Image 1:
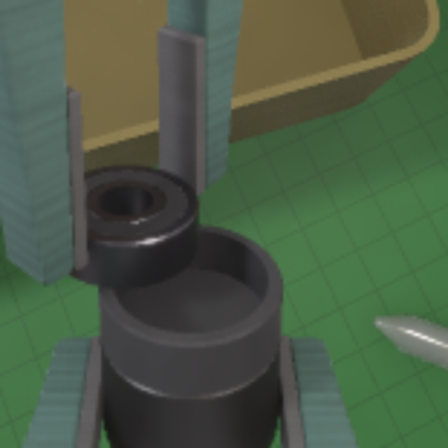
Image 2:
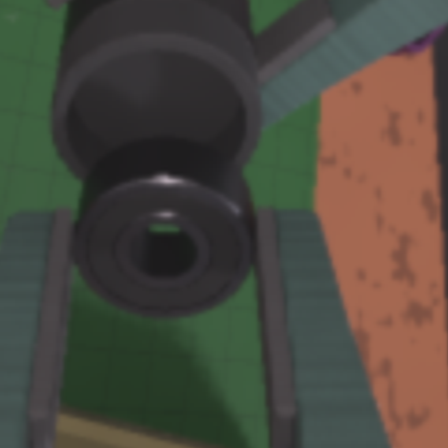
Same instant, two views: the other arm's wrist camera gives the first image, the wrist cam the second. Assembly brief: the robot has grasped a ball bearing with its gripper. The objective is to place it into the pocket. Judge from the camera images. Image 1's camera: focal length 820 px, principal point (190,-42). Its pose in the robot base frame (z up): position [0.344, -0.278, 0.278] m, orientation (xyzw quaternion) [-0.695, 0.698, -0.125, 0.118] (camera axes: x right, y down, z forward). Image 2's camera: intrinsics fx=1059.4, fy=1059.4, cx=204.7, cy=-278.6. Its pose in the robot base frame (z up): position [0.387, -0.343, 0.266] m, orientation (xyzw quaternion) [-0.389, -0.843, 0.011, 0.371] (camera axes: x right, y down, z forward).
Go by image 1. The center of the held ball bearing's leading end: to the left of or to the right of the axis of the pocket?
left
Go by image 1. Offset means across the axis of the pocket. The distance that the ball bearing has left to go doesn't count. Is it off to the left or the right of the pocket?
left
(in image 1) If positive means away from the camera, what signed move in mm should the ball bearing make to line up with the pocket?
-7.4 mm
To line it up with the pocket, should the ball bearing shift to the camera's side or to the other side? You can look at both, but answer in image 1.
the camera's side
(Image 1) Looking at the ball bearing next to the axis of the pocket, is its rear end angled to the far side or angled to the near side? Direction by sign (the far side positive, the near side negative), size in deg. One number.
+2
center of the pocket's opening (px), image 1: (190,277)
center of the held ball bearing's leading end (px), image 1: (125,242)
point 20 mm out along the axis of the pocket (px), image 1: (190,148)
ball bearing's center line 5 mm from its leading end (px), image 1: (125,212)
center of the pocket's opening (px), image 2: (156,125)
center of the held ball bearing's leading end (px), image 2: (166,206)
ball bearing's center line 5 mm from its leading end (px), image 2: (164,239)
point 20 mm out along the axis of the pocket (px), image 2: (153,262)
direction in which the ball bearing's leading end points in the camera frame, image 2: [0.02, -0.34, 0.94]
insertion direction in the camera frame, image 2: [-0.03, -0.34, 0.94]
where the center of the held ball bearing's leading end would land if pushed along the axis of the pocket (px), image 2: (166,202)
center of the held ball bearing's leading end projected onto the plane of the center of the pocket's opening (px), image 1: (125,245)
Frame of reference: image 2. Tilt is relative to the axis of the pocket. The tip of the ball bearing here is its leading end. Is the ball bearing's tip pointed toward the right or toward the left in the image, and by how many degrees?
Toward the right, 3°
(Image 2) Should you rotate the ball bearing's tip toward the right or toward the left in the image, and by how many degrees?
Toward the left, 3°
